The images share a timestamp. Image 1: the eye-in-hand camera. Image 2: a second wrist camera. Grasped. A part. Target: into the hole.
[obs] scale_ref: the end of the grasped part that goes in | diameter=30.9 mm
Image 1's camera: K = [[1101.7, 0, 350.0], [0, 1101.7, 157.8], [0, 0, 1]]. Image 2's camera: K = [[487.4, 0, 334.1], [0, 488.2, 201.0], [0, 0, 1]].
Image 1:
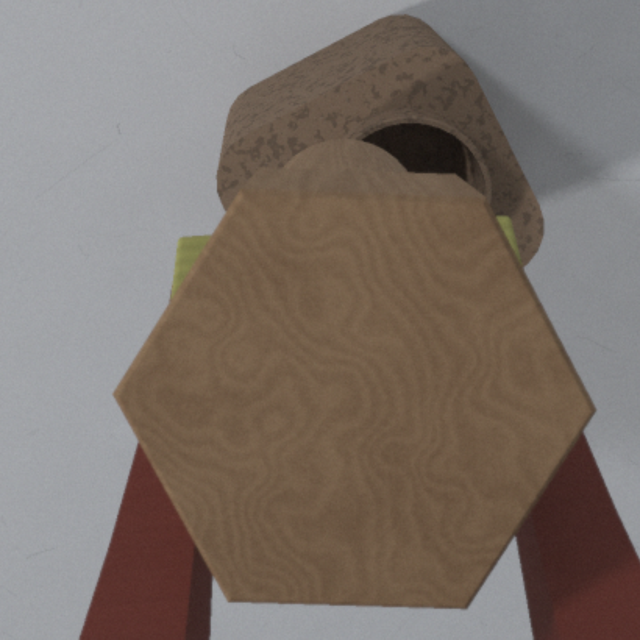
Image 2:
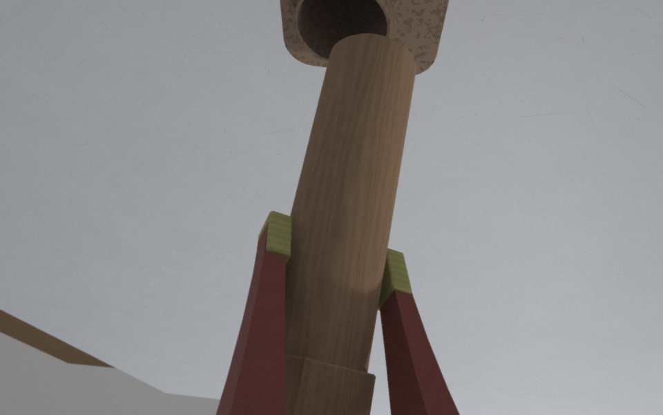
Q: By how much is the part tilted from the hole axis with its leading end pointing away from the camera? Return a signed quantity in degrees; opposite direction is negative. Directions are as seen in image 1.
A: 11

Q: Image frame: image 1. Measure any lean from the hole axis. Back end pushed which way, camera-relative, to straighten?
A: Away from the camera.

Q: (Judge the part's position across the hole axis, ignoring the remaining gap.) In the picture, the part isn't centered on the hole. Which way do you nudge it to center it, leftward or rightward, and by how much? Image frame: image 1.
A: Rightward, 13.7 mm

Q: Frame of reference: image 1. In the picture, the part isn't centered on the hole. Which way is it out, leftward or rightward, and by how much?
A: Leftward, 13.7 mm
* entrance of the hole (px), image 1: (408, 199)
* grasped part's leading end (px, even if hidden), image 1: (343, 216)
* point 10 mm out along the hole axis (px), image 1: (414, 213)
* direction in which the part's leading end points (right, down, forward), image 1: [-0.01, -0.07, 1.00]
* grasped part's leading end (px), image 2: (373, 60)
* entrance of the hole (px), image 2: (341, 26)
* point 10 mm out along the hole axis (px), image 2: (337, 44)
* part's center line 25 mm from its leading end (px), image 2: (361, 119)
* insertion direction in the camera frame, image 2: [0.15, -0.82, 0.55]
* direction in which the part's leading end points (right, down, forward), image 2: [0.19, -0.91, 0.38]
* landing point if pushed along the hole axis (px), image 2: (376, 44)
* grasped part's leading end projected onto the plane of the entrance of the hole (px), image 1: (340, 202)

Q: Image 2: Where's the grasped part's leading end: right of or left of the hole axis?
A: right

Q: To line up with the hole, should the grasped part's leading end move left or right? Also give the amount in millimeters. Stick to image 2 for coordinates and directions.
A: 13.4 mm left
